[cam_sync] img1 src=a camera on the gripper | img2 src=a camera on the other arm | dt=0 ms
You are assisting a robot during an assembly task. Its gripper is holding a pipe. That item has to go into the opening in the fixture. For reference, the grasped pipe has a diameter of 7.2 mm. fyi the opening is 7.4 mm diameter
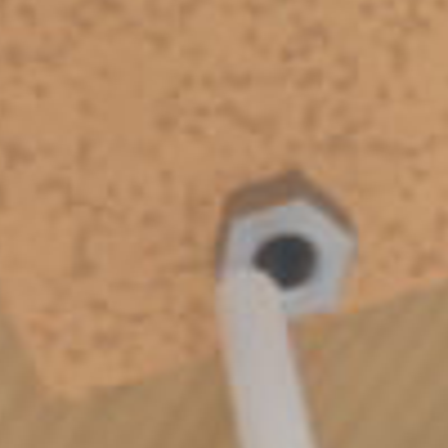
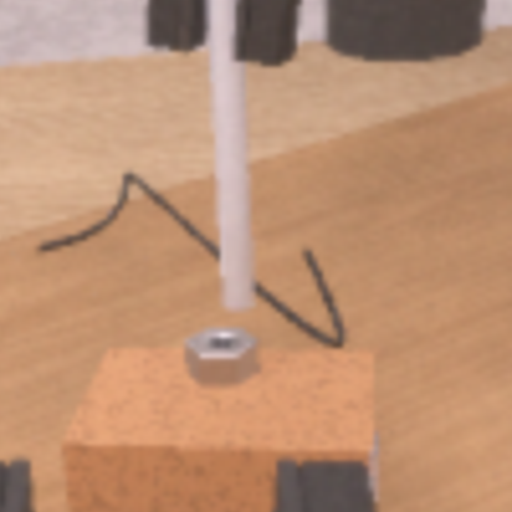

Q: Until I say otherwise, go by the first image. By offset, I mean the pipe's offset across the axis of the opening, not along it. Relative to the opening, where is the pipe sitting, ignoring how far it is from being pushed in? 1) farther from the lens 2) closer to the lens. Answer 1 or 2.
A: 2
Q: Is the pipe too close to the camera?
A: Yes.
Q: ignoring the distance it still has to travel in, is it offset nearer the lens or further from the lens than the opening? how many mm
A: nearer the lens, 3.1 mm
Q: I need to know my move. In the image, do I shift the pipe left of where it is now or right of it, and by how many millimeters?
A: Right of it, 5.2 mm
